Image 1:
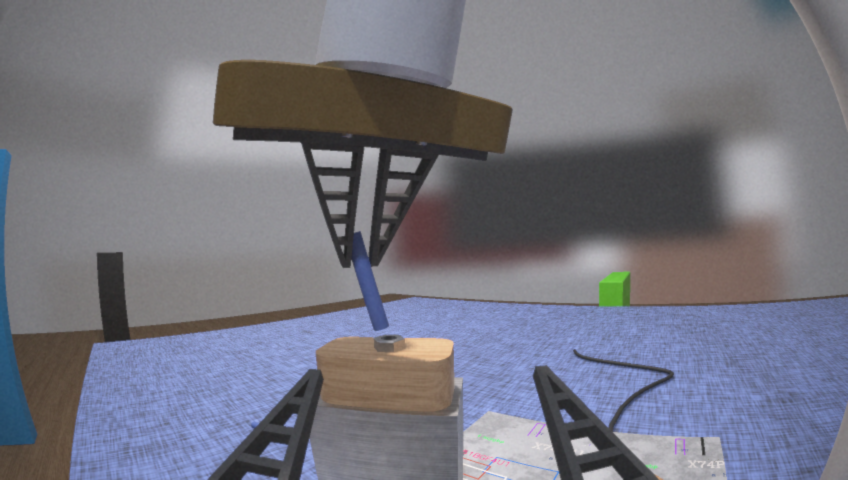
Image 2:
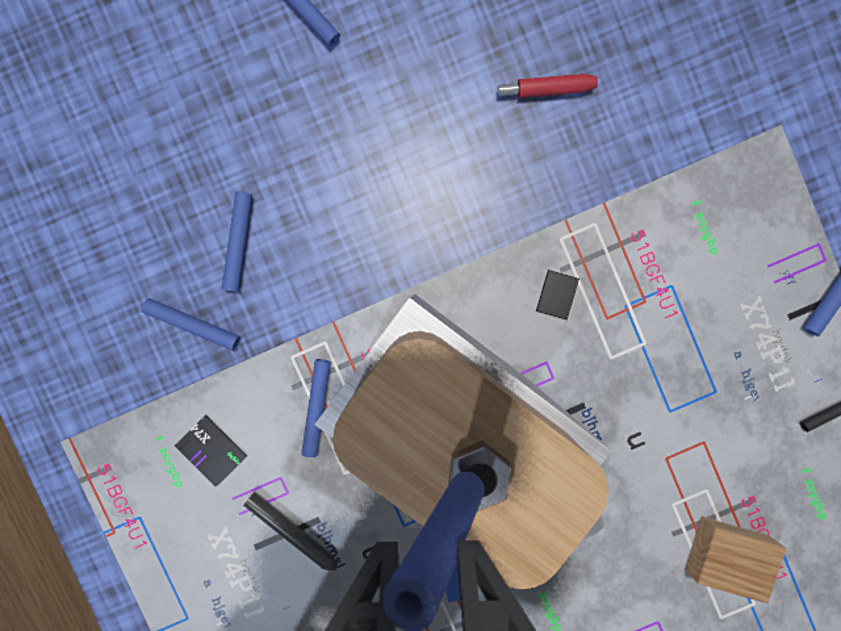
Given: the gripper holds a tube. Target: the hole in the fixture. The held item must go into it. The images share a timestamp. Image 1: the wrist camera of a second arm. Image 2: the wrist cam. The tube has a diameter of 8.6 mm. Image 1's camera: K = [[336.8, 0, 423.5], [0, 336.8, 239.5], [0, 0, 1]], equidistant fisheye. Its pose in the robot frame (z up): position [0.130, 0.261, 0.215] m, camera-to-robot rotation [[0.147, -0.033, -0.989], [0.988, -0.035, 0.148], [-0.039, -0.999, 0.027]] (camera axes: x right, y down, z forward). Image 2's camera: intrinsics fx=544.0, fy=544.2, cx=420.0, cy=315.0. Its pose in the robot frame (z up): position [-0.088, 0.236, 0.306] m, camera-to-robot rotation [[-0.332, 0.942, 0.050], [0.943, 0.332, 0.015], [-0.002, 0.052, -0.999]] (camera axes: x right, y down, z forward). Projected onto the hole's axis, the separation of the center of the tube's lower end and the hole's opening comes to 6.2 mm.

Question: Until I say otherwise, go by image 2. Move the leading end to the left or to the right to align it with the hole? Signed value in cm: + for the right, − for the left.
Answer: +0.4
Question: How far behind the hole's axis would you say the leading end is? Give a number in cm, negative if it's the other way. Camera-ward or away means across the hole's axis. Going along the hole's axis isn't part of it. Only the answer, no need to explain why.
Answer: -0.1
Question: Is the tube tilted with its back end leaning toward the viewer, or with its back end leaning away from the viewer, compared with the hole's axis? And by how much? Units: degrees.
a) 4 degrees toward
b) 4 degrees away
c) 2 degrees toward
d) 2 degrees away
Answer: a
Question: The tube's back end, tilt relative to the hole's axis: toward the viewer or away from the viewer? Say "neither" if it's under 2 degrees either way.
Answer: toward
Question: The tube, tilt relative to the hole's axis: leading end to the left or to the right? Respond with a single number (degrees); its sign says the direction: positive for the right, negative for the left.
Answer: +14
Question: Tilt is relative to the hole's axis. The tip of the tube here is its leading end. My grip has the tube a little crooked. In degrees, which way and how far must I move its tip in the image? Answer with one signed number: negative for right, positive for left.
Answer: 14°
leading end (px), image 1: (381, 327)
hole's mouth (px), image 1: (389, 337)
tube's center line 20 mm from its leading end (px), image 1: (370, 292)
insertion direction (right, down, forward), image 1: [0.04, 1.00, -0.03]
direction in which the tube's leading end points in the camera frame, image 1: [0.27, 0.96, 0.08]
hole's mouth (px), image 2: (480, 480)
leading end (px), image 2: (467, 489)
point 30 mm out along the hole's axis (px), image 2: (496, 532)
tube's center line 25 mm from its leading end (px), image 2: (445, 532)
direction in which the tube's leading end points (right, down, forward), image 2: [0.26, -0.04, 0.97]
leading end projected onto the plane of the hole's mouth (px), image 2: (465, 479)
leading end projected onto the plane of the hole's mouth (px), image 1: (382, 338)
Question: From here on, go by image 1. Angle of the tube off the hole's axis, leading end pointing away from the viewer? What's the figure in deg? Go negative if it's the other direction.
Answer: +5
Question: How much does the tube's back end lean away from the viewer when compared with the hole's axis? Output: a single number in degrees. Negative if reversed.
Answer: -5
